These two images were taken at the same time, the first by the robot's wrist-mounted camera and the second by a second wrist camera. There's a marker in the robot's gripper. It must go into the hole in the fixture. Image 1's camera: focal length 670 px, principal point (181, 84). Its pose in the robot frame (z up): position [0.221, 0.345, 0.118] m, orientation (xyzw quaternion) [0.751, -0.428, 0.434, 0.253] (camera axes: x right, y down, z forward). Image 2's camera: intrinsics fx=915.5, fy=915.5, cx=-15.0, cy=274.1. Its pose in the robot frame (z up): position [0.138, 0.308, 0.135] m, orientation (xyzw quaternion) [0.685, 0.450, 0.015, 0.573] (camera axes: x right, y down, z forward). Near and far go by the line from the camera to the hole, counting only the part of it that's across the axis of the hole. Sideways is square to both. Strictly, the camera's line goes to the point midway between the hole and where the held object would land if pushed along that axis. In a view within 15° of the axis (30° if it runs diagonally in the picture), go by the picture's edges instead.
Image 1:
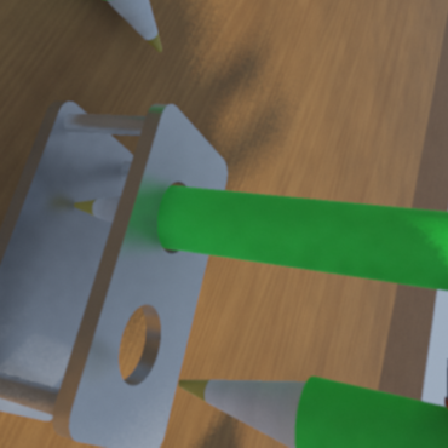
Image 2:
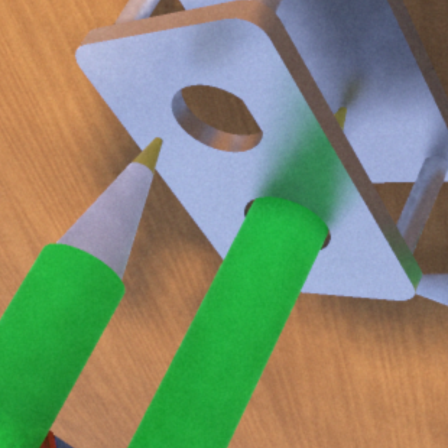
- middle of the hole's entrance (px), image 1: (141, 344)
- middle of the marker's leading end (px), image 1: (180, 383)
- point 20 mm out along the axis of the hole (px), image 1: (220, 363)
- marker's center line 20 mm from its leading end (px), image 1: (264, 405)
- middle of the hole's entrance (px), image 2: (216, 119)
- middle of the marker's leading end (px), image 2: (158, 139)
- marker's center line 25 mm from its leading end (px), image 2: (94, 251)
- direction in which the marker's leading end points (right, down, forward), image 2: [0.50, -0.80, 0.34]
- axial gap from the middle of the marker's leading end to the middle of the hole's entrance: 9.6 mm
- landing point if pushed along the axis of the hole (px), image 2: (181, 100)
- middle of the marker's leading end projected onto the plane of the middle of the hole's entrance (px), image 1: (143, 373)

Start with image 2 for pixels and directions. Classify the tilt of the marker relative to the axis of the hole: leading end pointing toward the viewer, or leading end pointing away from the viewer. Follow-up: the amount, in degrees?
0.0 deg
